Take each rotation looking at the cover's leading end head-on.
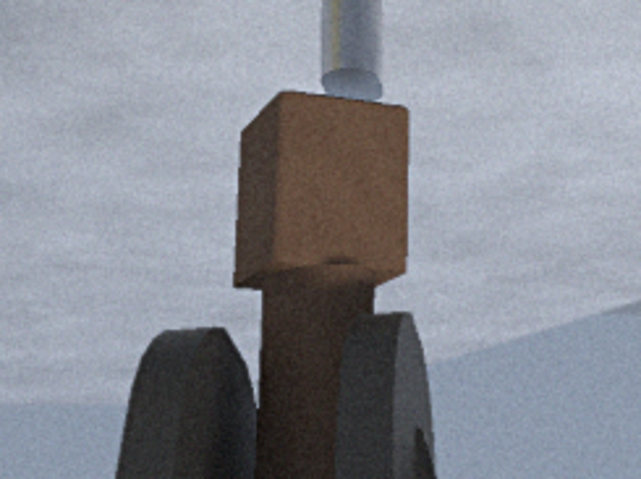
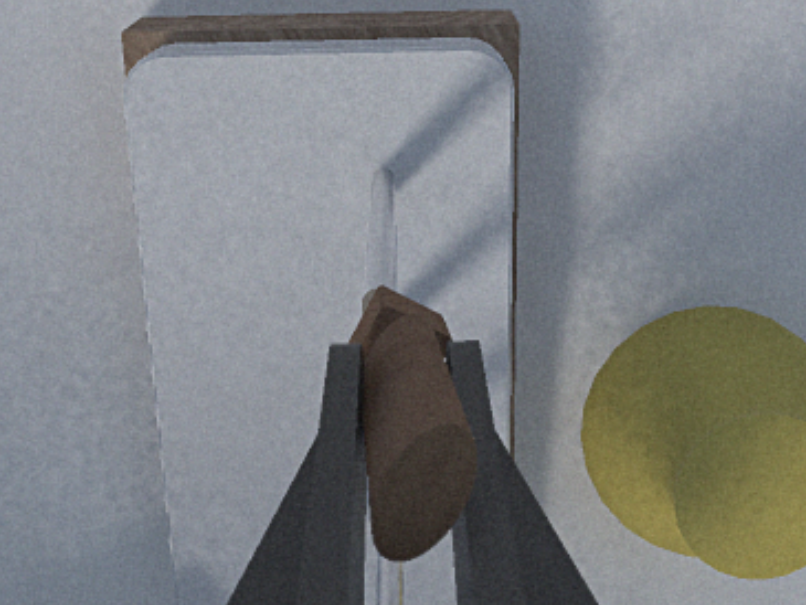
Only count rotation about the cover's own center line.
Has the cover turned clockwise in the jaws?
no
